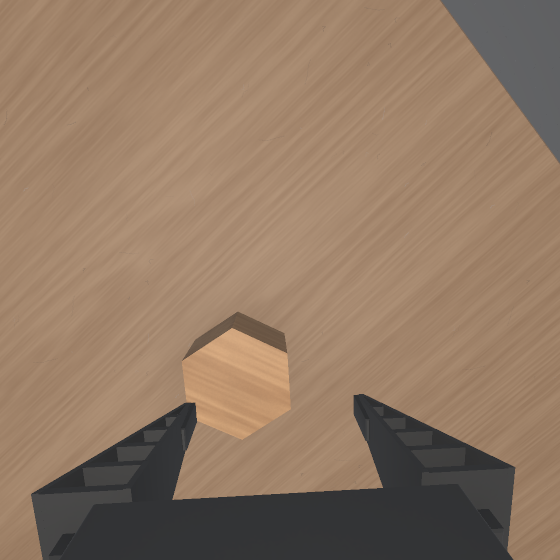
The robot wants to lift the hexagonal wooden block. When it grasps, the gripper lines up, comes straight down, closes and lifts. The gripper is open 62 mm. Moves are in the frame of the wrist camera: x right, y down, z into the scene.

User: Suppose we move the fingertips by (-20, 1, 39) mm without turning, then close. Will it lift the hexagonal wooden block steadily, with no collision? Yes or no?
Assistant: Yes

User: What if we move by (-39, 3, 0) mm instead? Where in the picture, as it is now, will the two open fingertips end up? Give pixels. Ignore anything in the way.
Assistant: (96, 420) and (254, 412)

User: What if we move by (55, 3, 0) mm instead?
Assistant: (337, 420) and (492, 412)

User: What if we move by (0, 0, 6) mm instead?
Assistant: (200, 406) and (349, 398)
